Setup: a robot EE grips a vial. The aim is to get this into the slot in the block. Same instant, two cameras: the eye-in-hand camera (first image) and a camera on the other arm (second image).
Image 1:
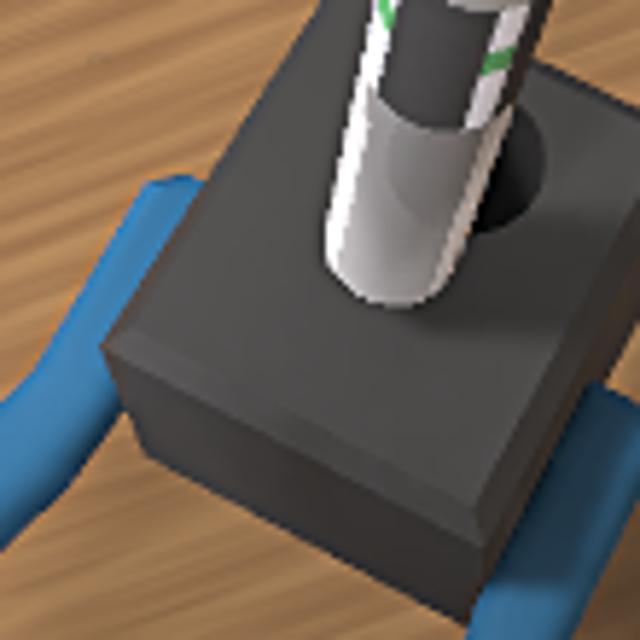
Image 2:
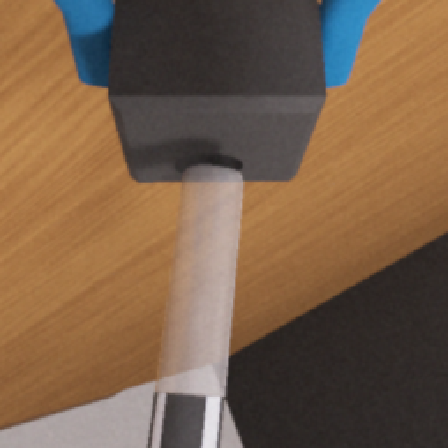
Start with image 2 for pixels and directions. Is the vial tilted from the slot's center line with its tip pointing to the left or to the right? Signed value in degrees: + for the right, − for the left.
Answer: 6
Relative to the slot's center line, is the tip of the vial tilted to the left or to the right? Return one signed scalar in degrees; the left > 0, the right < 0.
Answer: -6
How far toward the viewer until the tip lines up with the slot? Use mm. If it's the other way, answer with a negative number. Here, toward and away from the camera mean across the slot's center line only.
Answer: -9.8
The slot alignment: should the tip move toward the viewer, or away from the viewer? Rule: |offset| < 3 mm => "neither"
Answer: Away
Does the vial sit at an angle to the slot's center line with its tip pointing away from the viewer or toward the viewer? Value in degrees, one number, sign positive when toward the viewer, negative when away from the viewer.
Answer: 3
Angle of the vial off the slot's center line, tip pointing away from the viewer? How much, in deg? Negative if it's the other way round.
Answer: -3
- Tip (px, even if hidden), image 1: [391, 245]
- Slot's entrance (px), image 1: [466, 159]
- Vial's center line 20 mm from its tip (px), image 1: [425, 130]
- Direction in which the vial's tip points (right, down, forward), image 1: [-0.18, 0.50, 0.85]
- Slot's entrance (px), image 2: [208, 166]
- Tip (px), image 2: [213, 173]
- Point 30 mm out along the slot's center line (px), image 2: [208, 358]
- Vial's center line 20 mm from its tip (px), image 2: [198, 310]
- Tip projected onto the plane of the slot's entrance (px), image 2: [213, 144]
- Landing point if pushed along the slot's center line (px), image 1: [393, 268]
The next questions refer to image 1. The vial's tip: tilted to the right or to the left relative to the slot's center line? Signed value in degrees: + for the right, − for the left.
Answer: -7
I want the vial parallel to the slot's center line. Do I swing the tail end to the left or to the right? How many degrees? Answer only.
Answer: 7° left
